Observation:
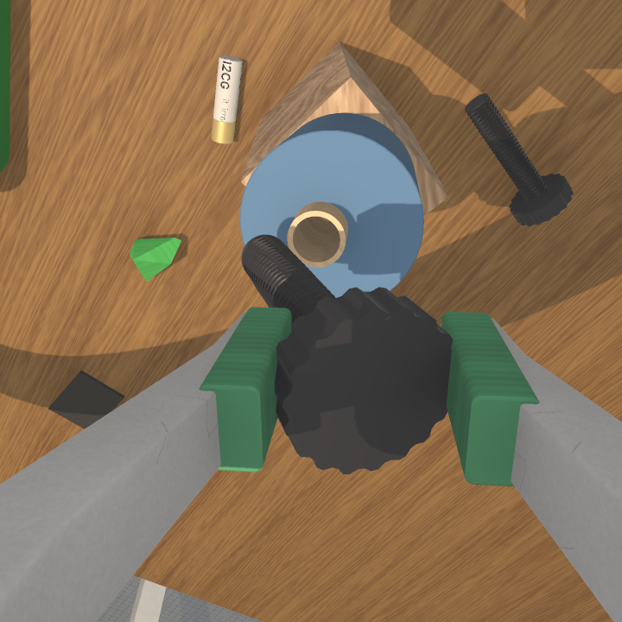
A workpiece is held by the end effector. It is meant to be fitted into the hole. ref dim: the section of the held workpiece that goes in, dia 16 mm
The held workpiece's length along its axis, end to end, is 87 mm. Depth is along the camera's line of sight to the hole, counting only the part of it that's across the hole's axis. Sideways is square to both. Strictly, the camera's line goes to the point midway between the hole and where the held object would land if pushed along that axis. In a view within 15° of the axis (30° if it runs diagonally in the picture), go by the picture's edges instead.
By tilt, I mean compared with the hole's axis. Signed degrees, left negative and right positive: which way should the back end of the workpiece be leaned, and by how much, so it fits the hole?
-24°
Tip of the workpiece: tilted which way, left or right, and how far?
24° to the left
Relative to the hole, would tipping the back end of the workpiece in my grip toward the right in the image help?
No
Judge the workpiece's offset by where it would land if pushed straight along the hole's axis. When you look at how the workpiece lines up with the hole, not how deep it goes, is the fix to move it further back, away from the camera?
No
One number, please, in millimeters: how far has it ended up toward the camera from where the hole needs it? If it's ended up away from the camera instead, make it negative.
-9.6 mm
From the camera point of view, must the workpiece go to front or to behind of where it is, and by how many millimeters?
To front, 9.6 mm
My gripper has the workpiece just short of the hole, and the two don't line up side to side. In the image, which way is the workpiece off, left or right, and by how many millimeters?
Left, 13.3 mm
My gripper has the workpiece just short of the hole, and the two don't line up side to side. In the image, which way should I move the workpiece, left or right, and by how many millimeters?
Right, 13.3 mm
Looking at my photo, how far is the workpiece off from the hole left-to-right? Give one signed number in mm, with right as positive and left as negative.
-13.3 mm
